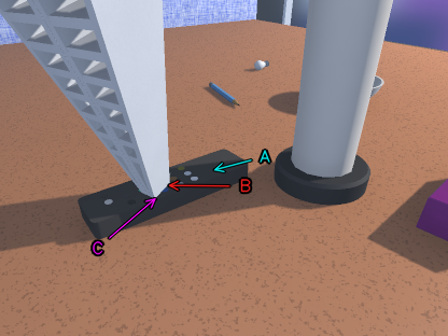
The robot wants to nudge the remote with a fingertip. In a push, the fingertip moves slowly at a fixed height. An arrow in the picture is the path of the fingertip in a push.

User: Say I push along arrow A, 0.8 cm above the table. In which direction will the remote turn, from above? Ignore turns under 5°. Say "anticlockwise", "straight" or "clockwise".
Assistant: straight
